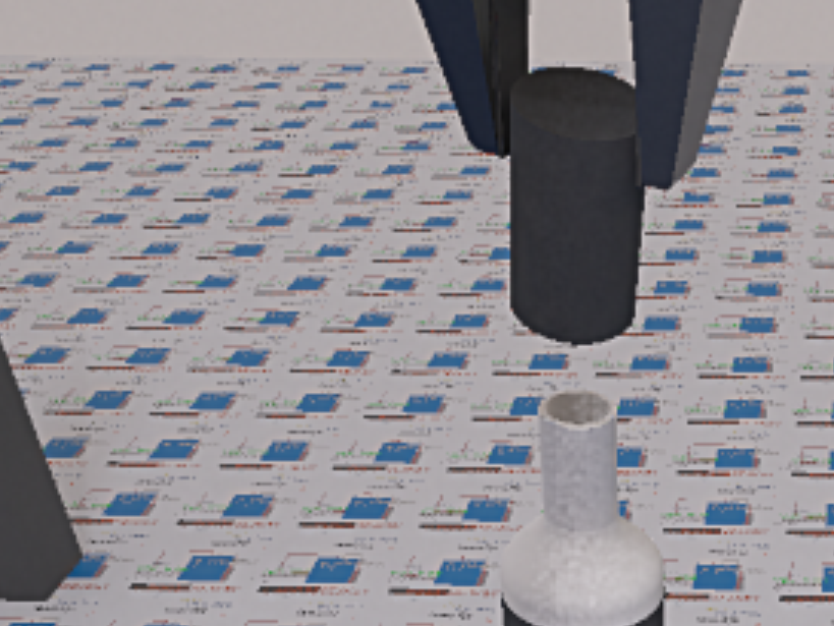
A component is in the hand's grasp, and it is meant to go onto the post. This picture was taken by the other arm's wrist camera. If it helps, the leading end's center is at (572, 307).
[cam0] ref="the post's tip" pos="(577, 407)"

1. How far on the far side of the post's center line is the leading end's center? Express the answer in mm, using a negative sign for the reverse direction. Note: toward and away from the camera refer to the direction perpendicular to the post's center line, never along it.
0
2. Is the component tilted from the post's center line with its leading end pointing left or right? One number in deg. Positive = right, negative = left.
-4
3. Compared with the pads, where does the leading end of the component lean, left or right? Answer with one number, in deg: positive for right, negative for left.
-7
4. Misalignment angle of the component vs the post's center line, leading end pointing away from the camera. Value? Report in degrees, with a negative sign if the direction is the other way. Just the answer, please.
9
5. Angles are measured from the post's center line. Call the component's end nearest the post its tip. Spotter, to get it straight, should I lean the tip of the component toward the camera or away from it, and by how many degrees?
Toward the camera, 9°
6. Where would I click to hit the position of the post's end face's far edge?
(576, 388)
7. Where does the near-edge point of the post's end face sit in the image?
(578, 427)
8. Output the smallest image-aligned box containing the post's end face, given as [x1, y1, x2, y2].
[538, 388, 616, 427]
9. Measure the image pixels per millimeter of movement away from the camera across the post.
3.5
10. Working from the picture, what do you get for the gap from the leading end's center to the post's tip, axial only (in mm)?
15
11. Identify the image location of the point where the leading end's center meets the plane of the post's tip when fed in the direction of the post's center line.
(576, 408)
